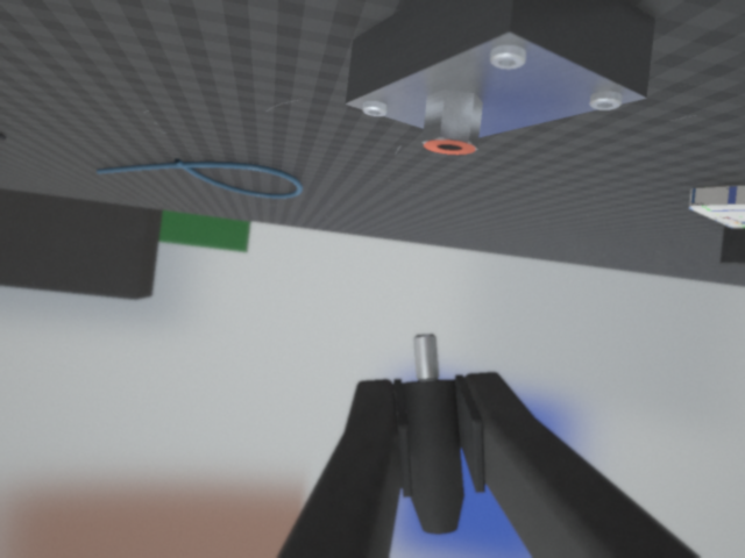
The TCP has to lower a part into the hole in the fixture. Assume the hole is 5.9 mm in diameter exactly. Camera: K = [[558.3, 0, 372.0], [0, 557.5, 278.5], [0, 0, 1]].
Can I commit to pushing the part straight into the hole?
No. Tilt the part's rear end 11° left and 6° away from the camera, pivoting on its tip. Shift the part 0.8 mm right and 5.4 mm toward the camera. Then slide it straight in.
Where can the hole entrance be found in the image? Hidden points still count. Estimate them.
[449, 147]
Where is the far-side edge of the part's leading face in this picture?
[424, 334]
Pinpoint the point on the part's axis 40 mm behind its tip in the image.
[438, 510]
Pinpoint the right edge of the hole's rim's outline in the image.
[462, 148]
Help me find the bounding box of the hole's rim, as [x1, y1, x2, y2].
[436, 143, 462, 150]
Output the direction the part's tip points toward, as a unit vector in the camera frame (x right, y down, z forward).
[-0.07, -0.99, 0.13]
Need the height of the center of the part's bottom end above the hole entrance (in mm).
43.3 mm
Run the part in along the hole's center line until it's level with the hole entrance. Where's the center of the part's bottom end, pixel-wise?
[445, 152]
